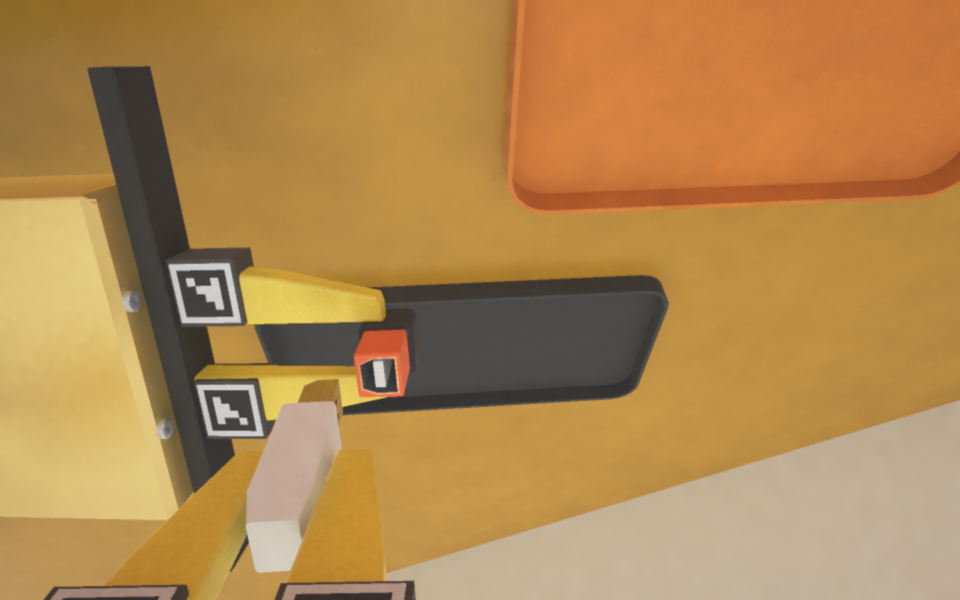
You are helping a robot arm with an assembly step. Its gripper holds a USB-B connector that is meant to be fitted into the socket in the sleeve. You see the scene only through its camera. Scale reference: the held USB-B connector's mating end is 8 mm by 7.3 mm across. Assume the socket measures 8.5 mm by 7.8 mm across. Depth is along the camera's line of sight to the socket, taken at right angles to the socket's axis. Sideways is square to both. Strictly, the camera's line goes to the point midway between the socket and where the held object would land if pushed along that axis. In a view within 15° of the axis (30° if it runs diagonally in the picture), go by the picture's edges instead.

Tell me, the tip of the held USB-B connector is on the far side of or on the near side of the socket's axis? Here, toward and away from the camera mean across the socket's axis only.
Far side

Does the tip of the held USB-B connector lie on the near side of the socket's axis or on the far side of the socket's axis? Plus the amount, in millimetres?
4.1 mm to the far side
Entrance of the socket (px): (378, 376)
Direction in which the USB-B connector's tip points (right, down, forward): [-0.06, -0.40, 0.91]

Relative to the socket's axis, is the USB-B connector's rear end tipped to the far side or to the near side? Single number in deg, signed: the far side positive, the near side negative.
2

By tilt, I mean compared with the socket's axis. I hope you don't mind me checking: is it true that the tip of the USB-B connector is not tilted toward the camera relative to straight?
No
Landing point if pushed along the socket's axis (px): (332, 376)
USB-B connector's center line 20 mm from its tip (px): (304, 455)
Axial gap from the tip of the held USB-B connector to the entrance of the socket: 8.8 mm

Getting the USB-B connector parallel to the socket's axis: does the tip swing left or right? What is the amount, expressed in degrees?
4° right

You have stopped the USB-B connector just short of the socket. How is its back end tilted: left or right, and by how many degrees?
Right, 4°

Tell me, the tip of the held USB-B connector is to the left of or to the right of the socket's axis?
Left

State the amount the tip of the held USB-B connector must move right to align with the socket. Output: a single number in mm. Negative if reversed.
9.5
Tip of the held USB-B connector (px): (323, 395)
